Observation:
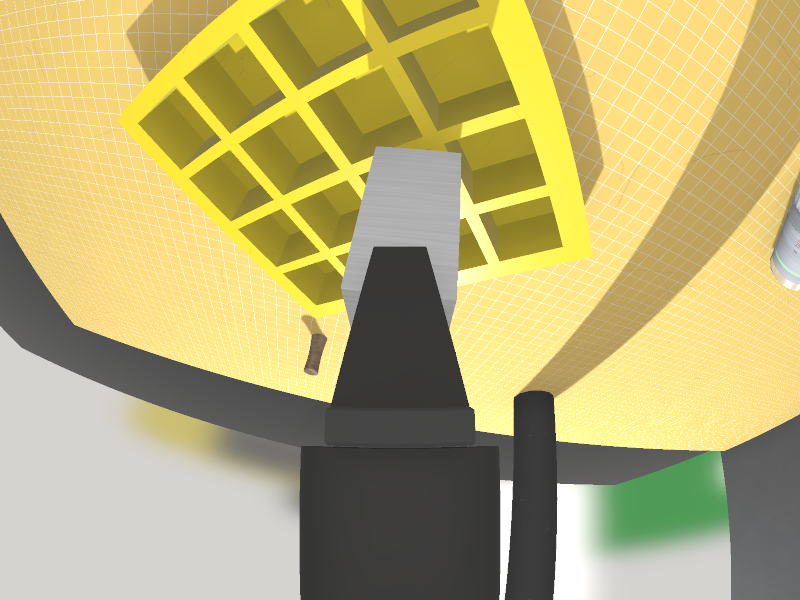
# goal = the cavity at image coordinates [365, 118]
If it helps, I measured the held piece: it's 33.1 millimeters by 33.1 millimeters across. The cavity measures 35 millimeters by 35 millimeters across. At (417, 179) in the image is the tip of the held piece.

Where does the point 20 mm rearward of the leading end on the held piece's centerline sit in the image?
(412, 214)
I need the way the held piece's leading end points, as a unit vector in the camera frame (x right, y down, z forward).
[0.12, -0.86, 0.50]
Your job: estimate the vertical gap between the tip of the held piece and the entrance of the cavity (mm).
9.0
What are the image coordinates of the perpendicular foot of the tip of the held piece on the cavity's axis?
(360, 128)
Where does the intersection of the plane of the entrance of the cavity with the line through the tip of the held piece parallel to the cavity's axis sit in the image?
(418, 168)
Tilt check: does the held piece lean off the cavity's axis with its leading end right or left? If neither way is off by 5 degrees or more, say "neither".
neither
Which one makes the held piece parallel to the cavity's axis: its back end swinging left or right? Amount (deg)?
1 degree left
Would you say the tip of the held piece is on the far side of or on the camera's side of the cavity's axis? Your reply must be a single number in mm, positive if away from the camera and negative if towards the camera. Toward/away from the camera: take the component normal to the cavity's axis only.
17.8
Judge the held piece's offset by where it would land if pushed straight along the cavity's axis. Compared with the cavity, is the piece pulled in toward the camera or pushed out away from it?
Pushed out
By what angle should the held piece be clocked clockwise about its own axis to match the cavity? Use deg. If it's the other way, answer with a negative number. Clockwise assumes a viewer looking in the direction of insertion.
-28
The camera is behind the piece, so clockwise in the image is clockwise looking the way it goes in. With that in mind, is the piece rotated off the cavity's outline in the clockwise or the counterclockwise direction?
It's rotated off in the clockwise direction.
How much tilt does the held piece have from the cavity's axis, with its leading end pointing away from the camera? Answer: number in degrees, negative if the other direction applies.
-6
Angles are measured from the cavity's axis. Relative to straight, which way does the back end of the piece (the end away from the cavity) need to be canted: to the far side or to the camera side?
Camera side
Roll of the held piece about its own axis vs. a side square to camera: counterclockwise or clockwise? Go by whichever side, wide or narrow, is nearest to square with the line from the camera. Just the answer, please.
counterclockwise
